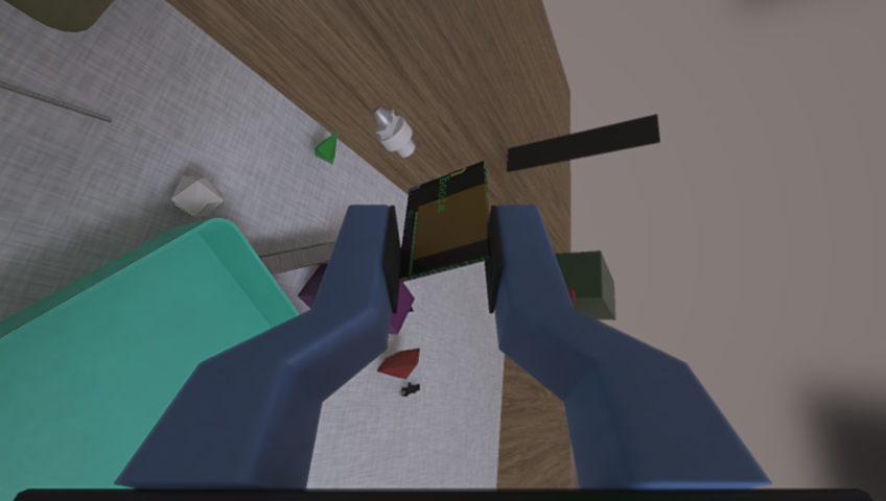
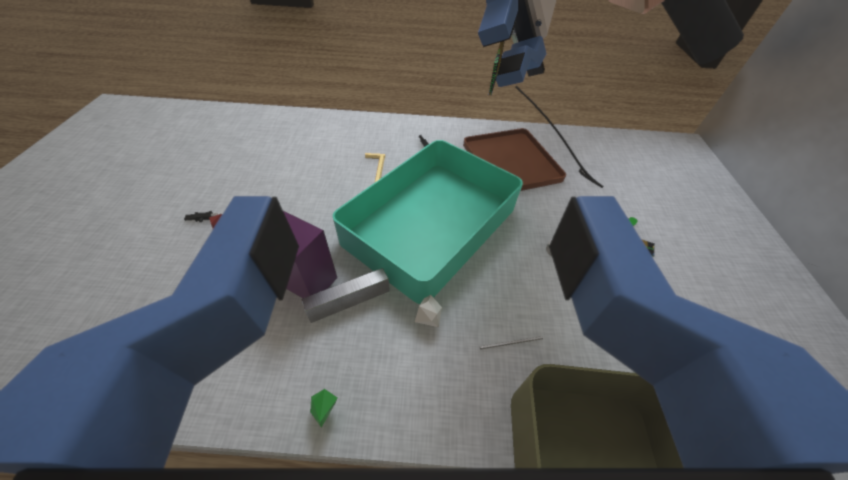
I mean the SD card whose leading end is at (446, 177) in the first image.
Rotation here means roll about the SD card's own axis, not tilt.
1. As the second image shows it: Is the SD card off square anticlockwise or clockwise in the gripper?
clockwise
